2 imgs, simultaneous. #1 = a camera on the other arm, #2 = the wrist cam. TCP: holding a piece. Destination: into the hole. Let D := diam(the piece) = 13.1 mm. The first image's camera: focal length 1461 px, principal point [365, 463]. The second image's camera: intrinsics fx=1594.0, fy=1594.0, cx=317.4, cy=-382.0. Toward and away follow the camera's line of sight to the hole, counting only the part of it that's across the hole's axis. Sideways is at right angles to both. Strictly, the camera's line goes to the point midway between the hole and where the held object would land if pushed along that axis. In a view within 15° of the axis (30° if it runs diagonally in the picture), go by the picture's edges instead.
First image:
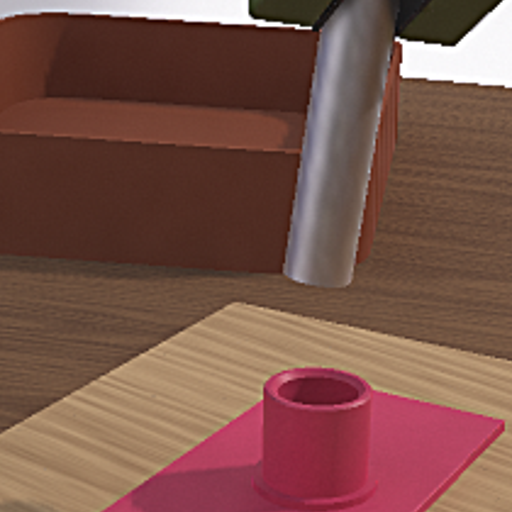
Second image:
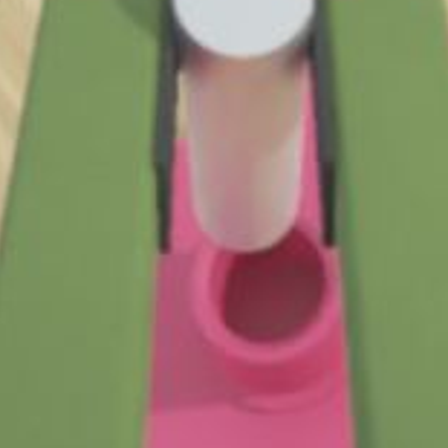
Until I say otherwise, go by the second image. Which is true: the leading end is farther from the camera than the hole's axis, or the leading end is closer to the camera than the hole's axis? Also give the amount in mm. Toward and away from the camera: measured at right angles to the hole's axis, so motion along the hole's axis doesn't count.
3.9 mm farther
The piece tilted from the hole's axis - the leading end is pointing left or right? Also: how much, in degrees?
7 degrees left
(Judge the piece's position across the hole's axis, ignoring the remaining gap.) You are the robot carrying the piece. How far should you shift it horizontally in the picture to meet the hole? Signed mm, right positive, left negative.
-1.7 mm
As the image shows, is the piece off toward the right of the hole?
Yes
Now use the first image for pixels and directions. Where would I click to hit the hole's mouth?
[318, 387]
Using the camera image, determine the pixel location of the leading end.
[317, 276]
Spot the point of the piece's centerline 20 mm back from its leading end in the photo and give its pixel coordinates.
[334, 173]
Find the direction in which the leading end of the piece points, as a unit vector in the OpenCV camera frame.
[-0.17, 0.90, 0.40]
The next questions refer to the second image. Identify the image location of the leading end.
[246, 197]
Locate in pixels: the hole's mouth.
[265, 278]
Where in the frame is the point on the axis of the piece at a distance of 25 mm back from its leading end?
[245, 127]
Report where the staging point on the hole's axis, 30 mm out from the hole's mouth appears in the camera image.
[236, 211]
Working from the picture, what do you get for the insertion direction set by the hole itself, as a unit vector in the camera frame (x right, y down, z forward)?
[0.09, 0.60, 0.80]
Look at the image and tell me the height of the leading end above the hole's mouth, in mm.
21.2
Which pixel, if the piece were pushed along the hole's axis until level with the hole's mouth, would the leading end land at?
[265, 245]
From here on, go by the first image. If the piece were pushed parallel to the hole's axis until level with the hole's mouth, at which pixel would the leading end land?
[313, 378]
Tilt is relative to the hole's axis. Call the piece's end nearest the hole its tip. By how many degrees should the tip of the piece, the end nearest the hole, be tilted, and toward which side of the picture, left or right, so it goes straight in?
7° to the right
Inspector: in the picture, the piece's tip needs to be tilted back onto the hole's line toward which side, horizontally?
Right
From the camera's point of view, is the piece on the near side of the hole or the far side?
The far side.
